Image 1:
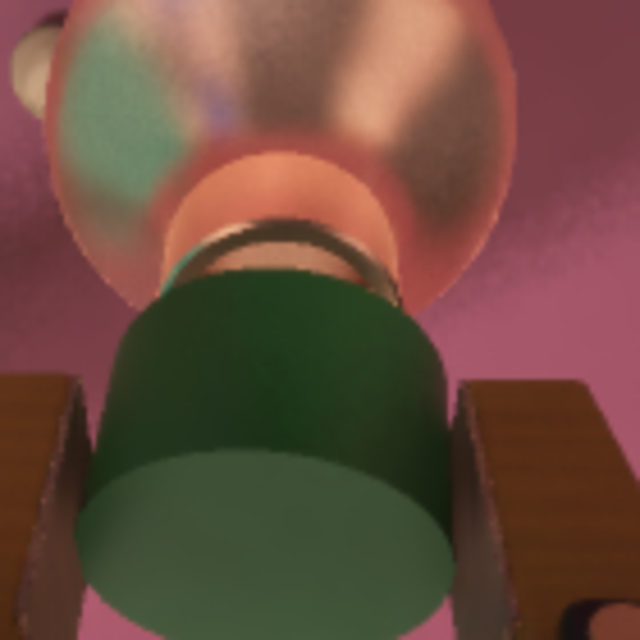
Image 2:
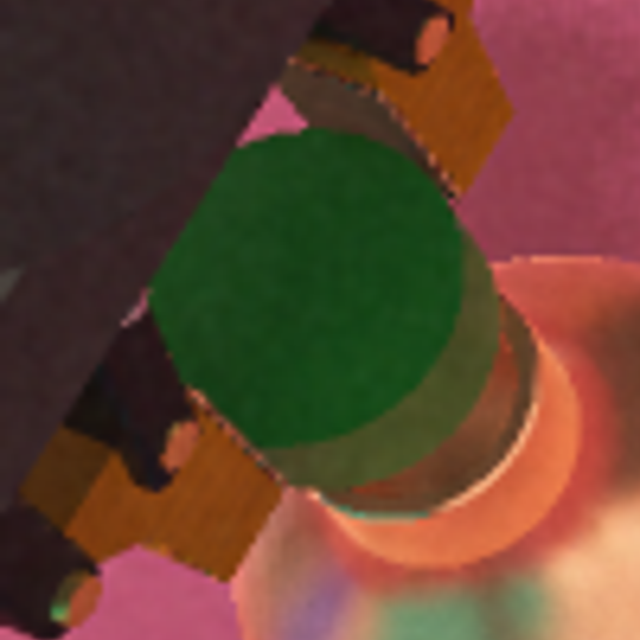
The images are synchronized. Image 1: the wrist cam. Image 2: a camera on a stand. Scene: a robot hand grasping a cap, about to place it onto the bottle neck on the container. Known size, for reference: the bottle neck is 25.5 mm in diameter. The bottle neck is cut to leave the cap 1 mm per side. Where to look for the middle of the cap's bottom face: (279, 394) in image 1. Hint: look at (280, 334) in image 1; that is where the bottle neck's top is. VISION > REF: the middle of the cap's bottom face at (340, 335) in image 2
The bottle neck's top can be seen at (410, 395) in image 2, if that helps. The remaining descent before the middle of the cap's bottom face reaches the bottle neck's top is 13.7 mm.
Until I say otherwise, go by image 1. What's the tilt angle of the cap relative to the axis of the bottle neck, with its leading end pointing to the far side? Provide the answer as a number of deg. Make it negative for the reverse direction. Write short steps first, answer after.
If it were straight, the cap would be seen about 38° from end-on
It's seen about 47° from end-on
Its tail end leans 47 - 38 = 9° to the far side, so its leading end points to the near side
Answer: -9
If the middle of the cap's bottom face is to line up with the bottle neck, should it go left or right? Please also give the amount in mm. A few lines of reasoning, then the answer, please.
Leading end at (279, 394), bottle neck at (280, 334)
Gap along the axis ≈ 13.7 mm
Pushed straight on, it lands at (279, 310)
Its miss has a component of 0.3 px left
Scale that way ≈ 9.91 px/mm
Offset = 0.3 / 9.91 = 0.0 mm
Answer: 0.0 mm
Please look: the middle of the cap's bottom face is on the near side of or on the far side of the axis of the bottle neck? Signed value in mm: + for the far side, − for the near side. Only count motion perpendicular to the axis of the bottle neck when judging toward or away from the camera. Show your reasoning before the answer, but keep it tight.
Image 1: leading end at (279, 394), bottle neck at (280, 334)
Image 2: leading end at (340, 335), bottle neck at (410, 395)
Let g be the gap along the axis, d the offset away from image 1's camera, and s the offset to the right in image 1
s ≈ 0.0 mm
In image 1 it looks 5.4 mm out along the axis: 0.57 g + 0.82 d = 5.4
In image 2 it looks 8.7 mm out along the axis: 0.47 g - 0.81 d + 0.36 s = 8.7
Solving: g = 13.6 mm, d = -2.9 mm
Answer: -2.9
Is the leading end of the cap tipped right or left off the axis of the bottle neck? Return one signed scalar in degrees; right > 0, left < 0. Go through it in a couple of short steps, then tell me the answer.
Leading end at (279, 394)
10 mm back along its center line: (270, 482)
If it were straight, that would be at (279, 469)
The difference has a component of 8.3 px left
At about 11.95 px/mm, that's 8.3 / 11.95 = 0.7 mm
Its tail end leans asin(0.7 / 10) = 4° that way, so its leading end points right
Answer: 4
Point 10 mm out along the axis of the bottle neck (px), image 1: (279, 394)
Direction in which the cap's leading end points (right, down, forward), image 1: [0.07, -0.80, 0.59]
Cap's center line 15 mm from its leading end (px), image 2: (306, 296)
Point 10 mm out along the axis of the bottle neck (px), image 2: (378, 359)
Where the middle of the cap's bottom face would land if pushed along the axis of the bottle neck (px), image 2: (384, 386)
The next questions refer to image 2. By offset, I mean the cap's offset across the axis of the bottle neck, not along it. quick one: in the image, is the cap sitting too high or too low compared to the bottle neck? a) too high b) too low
a
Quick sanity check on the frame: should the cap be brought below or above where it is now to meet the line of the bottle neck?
Below
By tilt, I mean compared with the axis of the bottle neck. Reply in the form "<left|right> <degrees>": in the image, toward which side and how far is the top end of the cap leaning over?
right 7
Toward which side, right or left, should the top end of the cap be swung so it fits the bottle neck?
left
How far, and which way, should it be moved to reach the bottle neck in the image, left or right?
2.7 mm right
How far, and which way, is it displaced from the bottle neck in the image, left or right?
2.7 mm left
